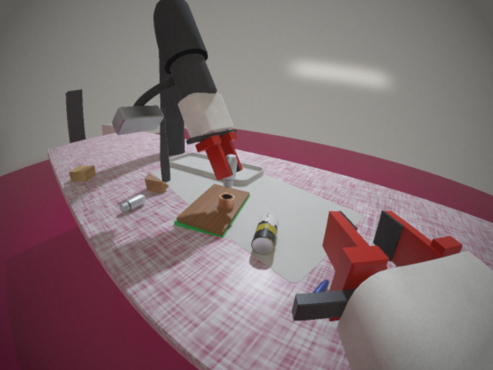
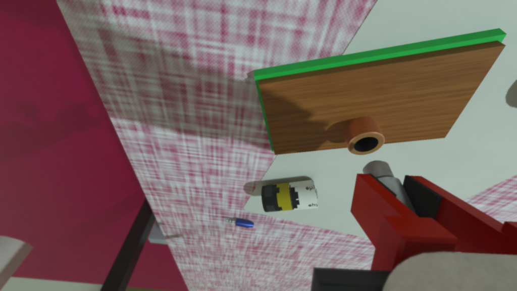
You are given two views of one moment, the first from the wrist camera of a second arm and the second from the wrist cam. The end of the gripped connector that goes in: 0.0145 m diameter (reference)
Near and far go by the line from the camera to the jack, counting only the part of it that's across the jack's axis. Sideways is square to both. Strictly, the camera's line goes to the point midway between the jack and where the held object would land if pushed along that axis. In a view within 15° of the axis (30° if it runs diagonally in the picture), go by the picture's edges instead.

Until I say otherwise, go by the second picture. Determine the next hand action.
It's lined up and straight, so slide it straight in.
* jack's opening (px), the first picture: [227, 196]
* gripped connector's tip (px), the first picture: [228, 186]
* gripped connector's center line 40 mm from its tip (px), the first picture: [230, 159]
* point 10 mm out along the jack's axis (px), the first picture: [227, 190]
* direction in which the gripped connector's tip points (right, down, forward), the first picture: [-0.13, 0.91, 0.40]
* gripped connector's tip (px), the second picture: [374, 165]
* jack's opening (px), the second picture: [365, 144]
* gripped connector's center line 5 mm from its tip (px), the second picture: [377, 172]
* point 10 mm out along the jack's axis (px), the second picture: [370, 156]
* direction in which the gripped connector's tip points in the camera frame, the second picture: [0.03, -0.75, 0.66]
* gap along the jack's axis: 17 mm
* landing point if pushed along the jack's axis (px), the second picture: [365, 144]
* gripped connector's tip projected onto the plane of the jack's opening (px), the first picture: [227, 196]
